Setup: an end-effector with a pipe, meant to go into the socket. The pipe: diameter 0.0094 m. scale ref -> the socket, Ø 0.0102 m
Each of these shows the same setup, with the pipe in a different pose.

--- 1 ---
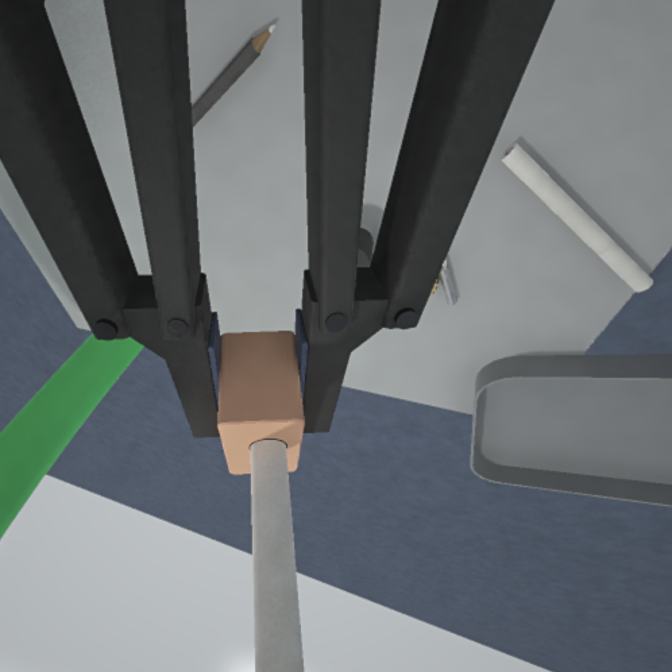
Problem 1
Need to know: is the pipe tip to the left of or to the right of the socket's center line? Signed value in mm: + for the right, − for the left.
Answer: 0
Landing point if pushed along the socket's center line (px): (268, 447)

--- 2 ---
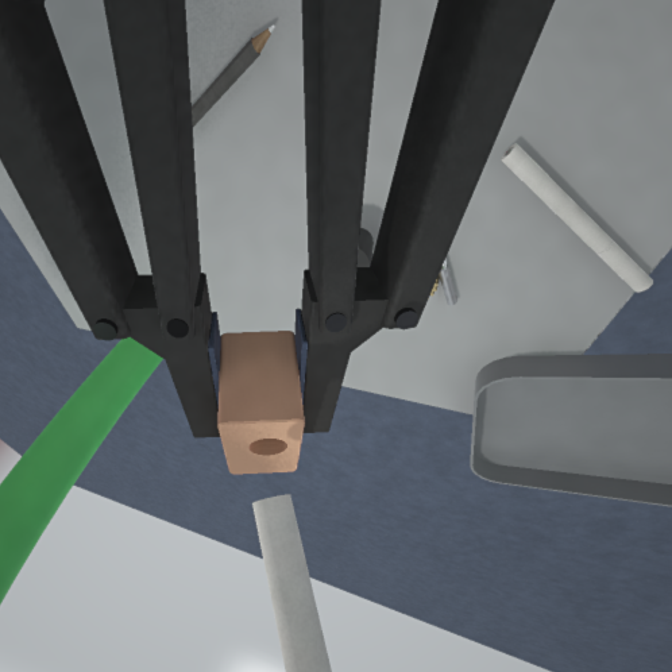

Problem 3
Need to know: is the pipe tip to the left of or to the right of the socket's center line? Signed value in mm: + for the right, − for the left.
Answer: 0
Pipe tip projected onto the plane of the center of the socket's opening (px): (268, 447)

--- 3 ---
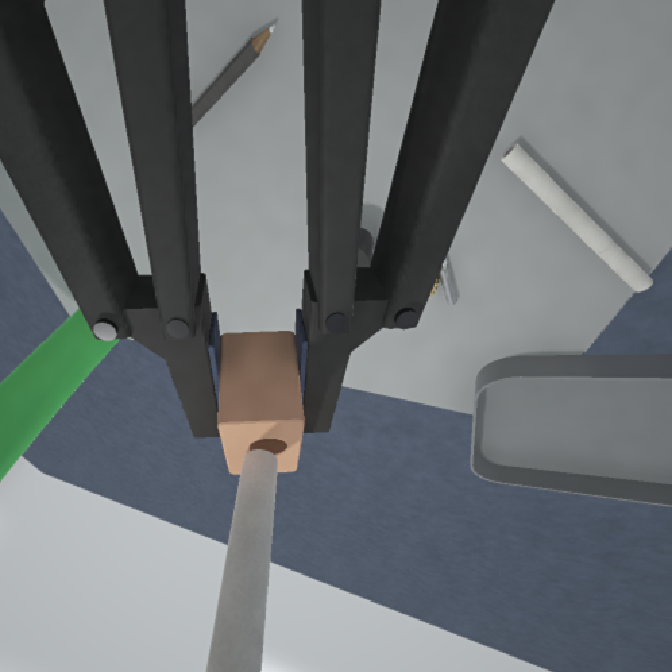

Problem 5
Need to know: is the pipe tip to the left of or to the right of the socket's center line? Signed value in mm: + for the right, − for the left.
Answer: -2
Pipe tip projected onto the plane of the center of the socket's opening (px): (260, 453)

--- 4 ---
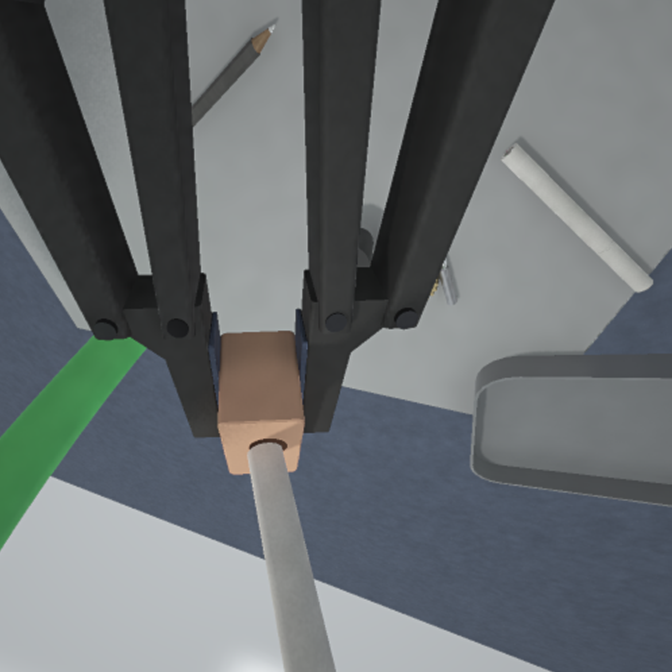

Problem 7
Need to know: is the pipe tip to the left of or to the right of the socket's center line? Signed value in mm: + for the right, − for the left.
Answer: -1
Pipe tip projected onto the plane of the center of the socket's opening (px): (264, 449)

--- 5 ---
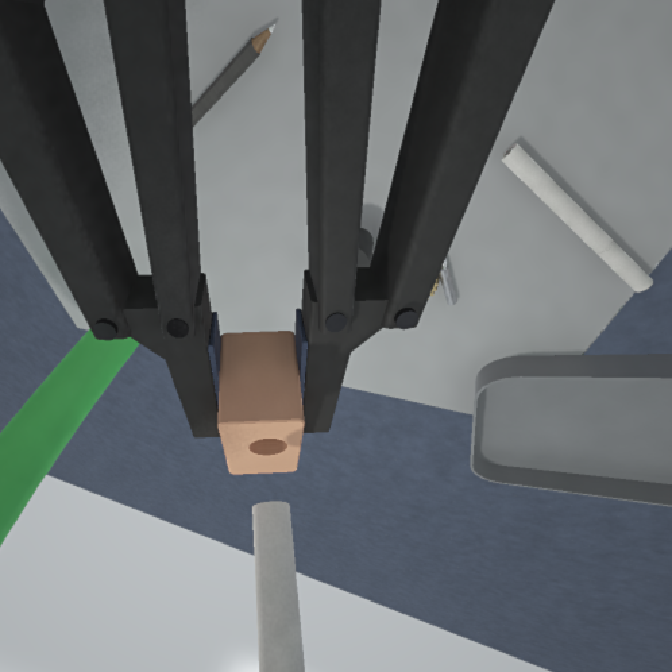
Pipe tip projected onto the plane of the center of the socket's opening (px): (268, 454)

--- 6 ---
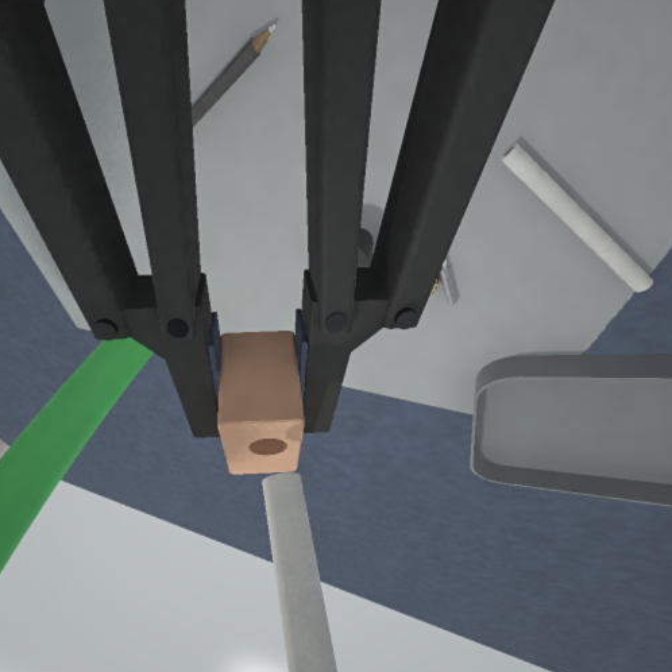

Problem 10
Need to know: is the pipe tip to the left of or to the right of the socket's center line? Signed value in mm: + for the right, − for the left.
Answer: 3
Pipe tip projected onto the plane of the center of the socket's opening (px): (278, 444)

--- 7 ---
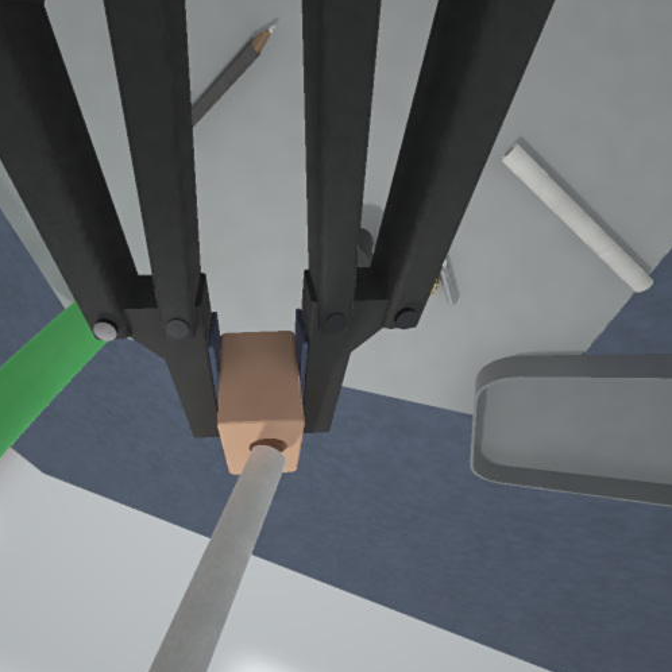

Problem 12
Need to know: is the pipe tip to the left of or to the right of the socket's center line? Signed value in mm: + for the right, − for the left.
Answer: 0
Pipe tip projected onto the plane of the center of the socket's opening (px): (268, 447)

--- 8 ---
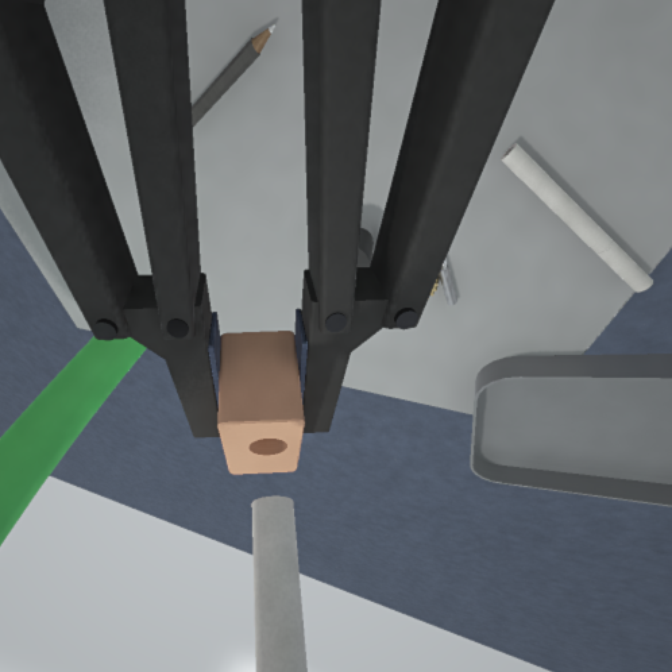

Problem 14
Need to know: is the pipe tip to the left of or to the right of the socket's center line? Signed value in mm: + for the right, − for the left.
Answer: 0
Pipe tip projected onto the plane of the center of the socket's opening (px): (269, 439)
